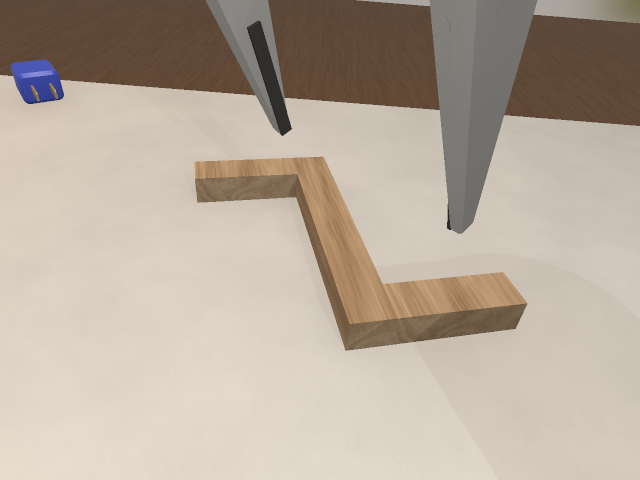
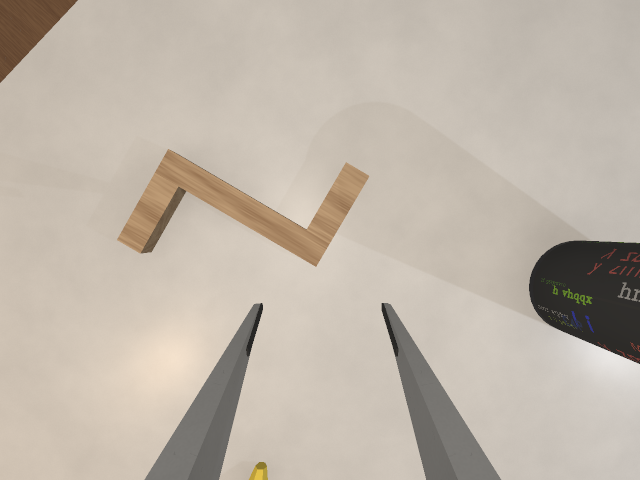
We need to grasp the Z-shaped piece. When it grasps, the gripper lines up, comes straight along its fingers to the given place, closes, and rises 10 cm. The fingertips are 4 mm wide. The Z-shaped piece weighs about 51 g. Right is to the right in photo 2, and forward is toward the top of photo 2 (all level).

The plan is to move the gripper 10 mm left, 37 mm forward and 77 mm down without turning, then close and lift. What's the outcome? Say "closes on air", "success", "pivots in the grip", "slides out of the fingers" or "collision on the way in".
collision on the way in

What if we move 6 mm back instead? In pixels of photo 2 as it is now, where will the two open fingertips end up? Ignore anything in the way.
(263, 316) and (381, 316)

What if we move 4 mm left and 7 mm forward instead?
(254, 293) and (373, 293)

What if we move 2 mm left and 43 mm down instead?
(272, 290) and (366, 290)

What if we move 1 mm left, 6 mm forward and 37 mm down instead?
(272, 282) and (369, 282)

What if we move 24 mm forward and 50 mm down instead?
(276, 253) and (367, 253)

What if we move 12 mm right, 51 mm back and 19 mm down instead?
(289, 384) and (395, 384)

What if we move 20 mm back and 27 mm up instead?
(252, 364) and (392, 364)

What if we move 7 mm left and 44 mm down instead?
(265, 290) and (358, 289)
